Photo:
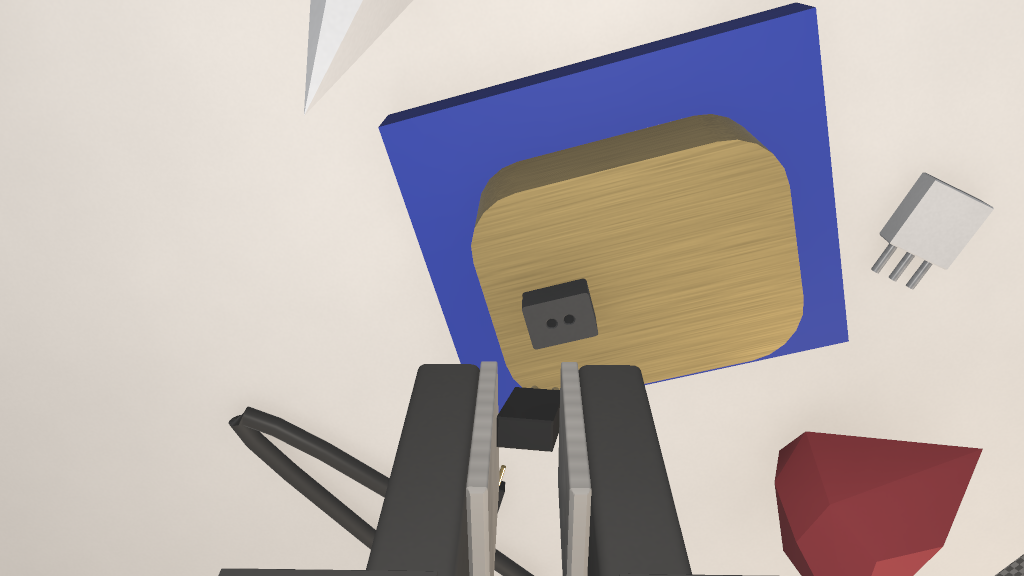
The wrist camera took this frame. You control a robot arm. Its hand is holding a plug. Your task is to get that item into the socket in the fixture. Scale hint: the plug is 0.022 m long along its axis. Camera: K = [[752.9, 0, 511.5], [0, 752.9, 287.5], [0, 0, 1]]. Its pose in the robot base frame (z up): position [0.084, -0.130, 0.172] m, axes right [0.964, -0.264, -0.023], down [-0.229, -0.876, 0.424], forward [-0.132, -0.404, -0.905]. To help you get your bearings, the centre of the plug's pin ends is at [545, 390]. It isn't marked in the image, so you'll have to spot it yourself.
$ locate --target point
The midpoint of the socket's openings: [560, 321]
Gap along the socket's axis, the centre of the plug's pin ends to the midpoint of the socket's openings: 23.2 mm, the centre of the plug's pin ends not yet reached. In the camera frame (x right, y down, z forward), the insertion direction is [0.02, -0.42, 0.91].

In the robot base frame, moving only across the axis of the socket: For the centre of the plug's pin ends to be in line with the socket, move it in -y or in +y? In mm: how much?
0 mm
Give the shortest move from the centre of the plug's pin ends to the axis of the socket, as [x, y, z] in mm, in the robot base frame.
[3.4, -0.1, 0.0]
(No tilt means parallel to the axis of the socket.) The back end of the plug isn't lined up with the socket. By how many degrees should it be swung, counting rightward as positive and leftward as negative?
+7.7°
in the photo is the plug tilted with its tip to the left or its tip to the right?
right
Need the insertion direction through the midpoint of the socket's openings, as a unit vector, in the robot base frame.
[0.00, 0.00, -1.00]
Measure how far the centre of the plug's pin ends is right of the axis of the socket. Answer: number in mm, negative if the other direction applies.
-3
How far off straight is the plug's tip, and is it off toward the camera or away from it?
16.9°, away from the camera
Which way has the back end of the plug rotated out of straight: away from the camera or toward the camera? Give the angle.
Toward the camera, 16.9°
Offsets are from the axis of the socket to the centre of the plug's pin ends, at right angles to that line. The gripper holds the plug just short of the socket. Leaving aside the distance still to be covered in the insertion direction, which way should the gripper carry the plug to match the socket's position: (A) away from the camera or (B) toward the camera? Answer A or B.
B
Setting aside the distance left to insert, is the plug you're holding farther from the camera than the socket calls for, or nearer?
Farther
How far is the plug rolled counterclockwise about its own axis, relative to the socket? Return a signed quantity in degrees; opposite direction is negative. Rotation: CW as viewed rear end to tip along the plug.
-15.0
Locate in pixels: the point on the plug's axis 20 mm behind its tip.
[526, 429]
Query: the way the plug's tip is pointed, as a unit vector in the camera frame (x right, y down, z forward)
[0.18, -0.15, 0.97]
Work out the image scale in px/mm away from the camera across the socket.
4.5
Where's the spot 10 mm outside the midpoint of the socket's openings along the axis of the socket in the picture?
[562, 347]
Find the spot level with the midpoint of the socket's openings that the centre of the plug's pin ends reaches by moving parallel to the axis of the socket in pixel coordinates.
[543, 325]
